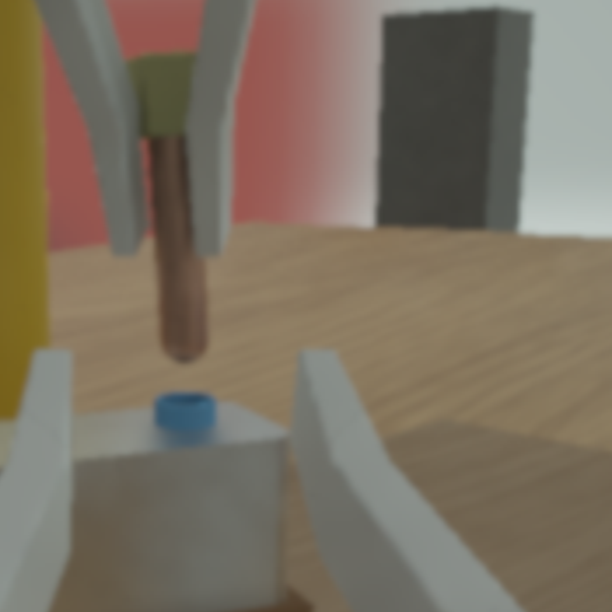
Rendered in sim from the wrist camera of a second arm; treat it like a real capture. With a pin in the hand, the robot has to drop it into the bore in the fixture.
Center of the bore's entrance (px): (185, 398)
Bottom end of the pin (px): (186, 363)
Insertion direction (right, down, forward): [0.02, 0.97, 0.25]
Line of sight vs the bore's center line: 77°
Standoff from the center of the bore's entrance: 8 mm
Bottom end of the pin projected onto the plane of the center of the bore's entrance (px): (186, 400)
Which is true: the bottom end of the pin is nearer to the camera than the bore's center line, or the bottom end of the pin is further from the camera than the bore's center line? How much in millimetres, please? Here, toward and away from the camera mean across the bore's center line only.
Unclear from this view: somewhere between 11 mm nearer and 3 mm further. A closer look or another angle would help.
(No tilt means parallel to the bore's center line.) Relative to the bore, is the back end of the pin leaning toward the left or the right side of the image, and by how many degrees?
Toward the left side, 3 degrees
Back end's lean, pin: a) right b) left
b
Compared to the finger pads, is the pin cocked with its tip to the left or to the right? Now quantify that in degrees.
4° right
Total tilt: 4°
